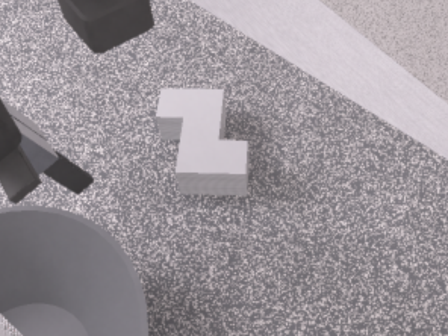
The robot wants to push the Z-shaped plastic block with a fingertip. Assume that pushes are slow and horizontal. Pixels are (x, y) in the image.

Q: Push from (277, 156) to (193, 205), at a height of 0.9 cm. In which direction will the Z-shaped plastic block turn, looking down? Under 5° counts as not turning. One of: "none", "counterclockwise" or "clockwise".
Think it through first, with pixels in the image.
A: In the image, it goes mostly left.
The center of mass is at (202, 140). Projected to the push's height, it's at (203, 144).
The push's line passes below the center of mass.
Pushing left, below the center of mass, turns it clockwise.
Answer: clockwise
